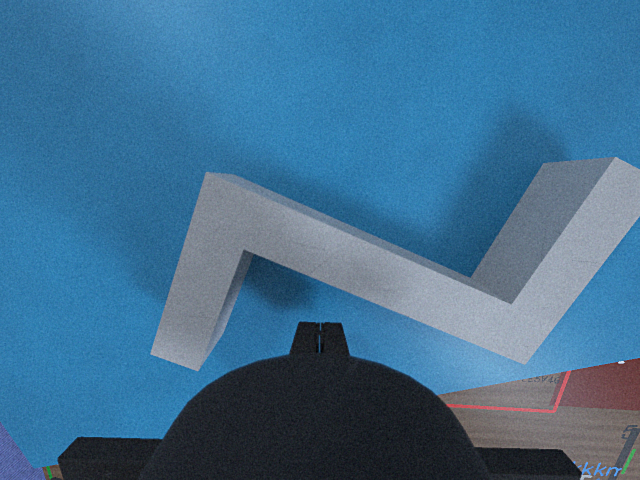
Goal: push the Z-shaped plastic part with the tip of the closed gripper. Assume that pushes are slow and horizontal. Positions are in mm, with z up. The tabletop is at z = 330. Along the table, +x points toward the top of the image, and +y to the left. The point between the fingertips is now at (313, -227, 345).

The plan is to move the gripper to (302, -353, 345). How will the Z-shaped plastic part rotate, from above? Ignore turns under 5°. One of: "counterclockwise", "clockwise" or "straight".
straight
